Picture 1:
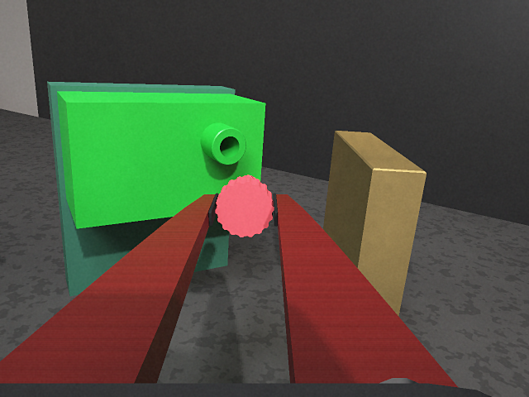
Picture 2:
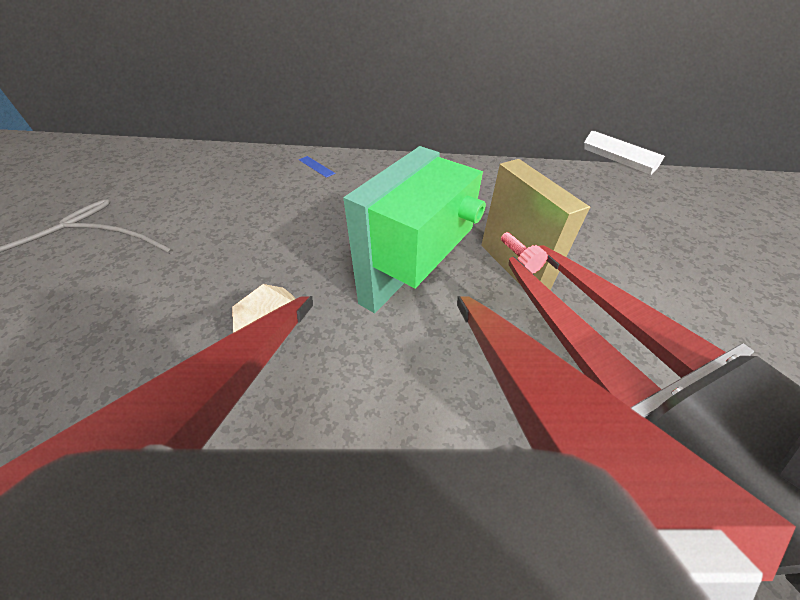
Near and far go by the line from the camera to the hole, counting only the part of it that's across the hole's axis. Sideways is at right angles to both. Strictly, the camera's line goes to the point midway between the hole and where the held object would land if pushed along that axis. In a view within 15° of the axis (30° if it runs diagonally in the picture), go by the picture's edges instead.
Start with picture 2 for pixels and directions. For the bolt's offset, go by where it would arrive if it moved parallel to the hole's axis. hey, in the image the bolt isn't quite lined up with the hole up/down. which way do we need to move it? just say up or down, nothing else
up

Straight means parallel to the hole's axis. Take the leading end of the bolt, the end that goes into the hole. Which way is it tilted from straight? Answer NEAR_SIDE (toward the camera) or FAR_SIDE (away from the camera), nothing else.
FAR_SIDE

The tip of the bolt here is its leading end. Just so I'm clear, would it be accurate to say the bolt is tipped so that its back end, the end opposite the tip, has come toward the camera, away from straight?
Yes

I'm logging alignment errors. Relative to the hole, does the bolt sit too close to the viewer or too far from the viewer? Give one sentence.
It sits too far from the viewer.

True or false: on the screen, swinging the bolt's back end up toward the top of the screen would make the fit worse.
False
